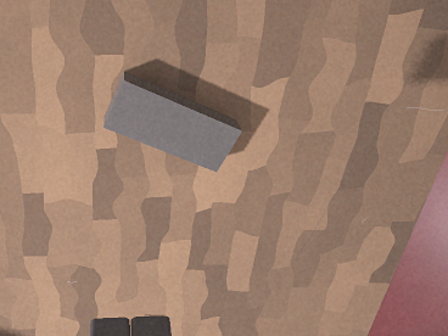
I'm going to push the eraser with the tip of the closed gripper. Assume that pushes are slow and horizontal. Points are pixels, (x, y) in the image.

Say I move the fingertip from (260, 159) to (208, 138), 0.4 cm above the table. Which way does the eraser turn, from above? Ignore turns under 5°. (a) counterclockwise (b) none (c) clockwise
b
